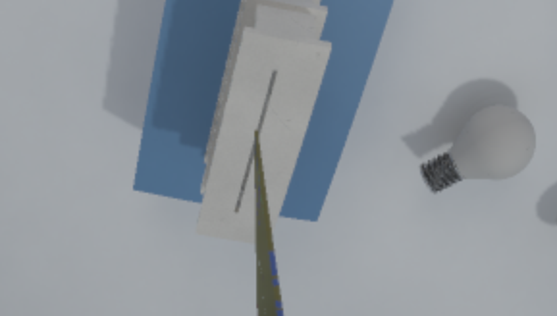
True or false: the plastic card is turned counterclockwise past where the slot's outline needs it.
True

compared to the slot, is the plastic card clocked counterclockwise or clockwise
counterclockwise

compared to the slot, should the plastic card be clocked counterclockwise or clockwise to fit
clockwise

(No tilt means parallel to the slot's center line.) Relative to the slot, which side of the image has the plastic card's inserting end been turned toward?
Left

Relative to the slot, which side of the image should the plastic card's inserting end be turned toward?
Right

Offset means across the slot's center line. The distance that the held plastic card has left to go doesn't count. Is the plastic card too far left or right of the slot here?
right

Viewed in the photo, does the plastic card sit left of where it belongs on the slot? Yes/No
No

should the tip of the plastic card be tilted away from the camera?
no

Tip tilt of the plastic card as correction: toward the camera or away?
As correction, the tip should be tilted 20.2° toward the camera.

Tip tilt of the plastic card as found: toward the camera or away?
As found, the tip is tilted 20.2° away from the camera.
